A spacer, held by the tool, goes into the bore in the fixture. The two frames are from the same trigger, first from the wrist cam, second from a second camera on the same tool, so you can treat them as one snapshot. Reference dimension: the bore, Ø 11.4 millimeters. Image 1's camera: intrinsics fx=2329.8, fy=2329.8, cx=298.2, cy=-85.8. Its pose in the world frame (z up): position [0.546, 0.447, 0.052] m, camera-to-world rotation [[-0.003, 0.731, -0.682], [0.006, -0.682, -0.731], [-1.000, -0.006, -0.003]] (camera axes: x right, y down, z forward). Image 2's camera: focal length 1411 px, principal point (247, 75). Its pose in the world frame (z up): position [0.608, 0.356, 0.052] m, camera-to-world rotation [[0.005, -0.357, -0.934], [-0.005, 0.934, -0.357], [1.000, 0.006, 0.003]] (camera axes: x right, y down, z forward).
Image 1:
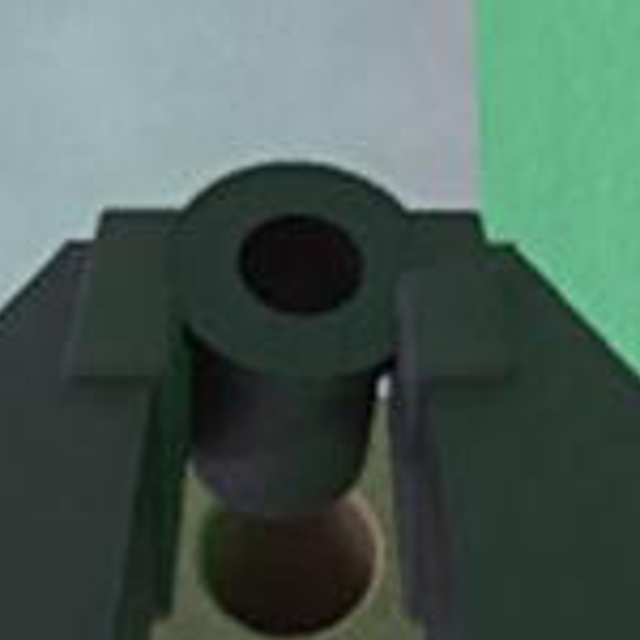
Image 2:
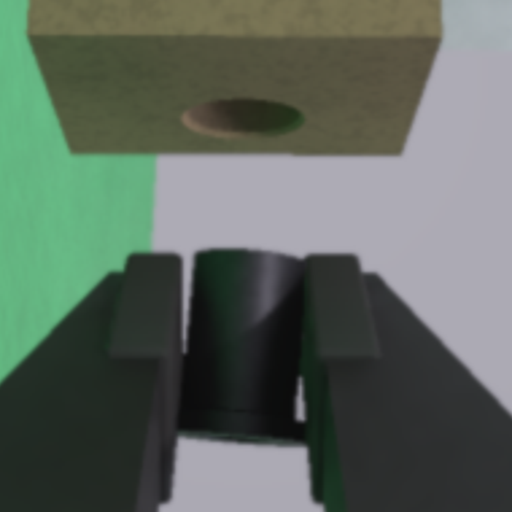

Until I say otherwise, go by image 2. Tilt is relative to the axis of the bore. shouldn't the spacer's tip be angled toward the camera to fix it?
no
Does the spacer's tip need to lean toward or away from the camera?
It needs to lean away from the camera.
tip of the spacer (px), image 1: (277, 439)
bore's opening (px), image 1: (288, 552)
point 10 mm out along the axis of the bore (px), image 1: (289, 474)
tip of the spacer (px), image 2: (250, 259)
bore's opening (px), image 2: (243, 119)
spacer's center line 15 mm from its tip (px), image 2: (237, 417)
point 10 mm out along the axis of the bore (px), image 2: (243, 215)
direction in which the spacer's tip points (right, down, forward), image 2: [0.08, -0.95, 0.30]
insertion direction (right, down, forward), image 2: [0.00, -0.93, 0.36]
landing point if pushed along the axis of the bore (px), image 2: (250, 119)
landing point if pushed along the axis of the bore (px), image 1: (277, 554)
